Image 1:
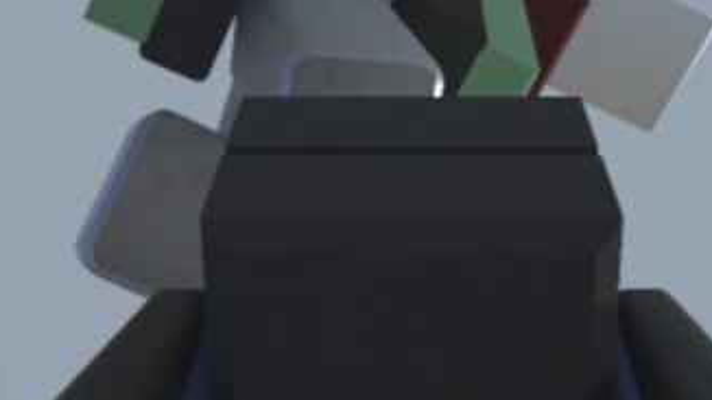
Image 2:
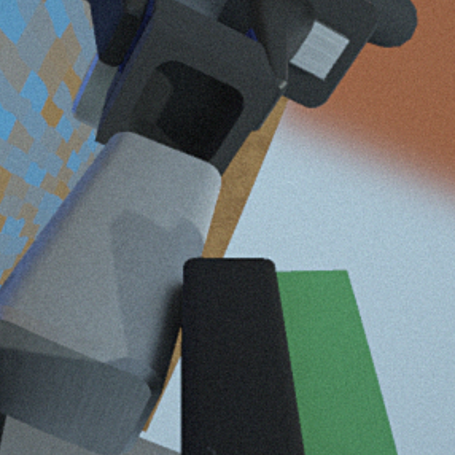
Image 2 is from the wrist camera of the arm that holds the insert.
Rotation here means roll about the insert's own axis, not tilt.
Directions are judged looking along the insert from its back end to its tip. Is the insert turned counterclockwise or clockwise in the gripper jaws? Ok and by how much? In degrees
17 degrees clockwise
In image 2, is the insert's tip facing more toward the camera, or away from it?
away
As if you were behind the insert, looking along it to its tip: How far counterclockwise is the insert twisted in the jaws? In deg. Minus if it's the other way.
-17
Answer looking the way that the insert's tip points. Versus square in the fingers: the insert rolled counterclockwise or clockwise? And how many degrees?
17 degrees clockwise
